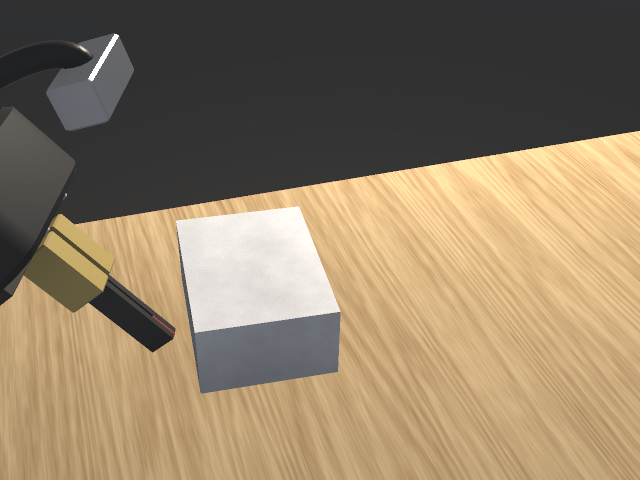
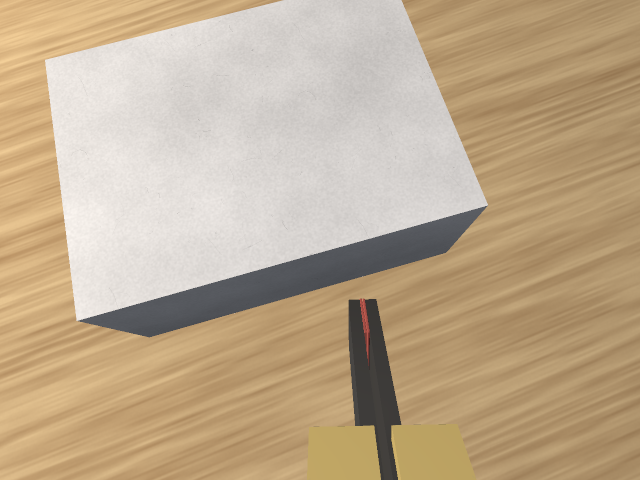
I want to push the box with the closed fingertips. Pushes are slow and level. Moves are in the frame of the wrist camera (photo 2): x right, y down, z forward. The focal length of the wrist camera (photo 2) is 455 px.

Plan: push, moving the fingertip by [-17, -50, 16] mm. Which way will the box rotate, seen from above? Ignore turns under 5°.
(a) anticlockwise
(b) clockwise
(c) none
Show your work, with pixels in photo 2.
The push goes from [362, 322] to [313, 179].
In photo 2, it goes mostly up.
The center of mass is at [263, 165]. Projected to the push's height, it's at [269, 181].
The push's line passes right of the center of mass.
Pushing up, right of the center of mass, turns it counterclockwise.
Answer: a
